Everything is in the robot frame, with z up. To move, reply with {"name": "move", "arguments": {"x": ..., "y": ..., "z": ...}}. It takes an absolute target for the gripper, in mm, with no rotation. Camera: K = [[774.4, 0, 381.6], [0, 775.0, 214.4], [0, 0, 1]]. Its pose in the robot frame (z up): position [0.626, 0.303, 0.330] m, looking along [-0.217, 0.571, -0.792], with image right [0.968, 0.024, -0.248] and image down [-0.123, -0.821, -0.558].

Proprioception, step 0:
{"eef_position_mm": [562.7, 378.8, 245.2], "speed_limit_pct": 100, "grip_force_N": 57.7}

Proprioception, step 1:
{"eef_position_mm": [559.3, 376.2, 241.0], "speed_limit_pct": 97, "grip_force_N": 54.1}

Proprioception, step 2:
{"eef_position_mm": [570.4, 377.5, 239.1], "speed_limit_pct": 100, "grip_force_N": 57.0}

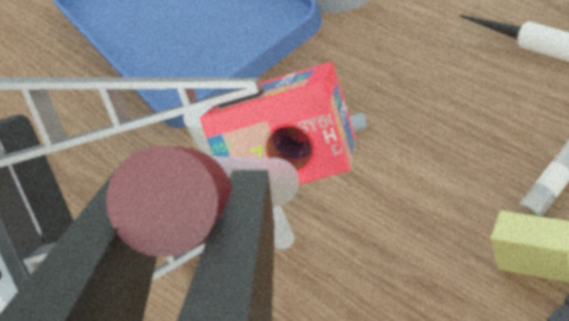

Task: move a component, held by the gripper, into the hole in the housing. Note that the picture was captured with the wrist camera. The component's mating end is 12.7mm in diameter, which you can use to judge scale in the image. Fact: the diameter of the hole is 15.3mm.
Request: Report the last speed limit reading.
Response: 100%
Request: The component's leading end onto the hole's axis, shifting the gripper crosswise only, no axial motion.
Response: {"name": "move", "arguments": {"x": 568.4, "y": 376.5, "z": 238.3}}
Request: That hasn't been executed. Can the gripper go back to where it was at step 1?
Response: {"name": "move", "arguments": {"x": 559.3, "y": 376.2, "z": 241.0}}
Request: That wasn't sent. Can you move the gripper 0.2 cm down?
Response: {"name": "move", "arguments": {"x": 570.4, "y": 377.5, "z": 237.1}}
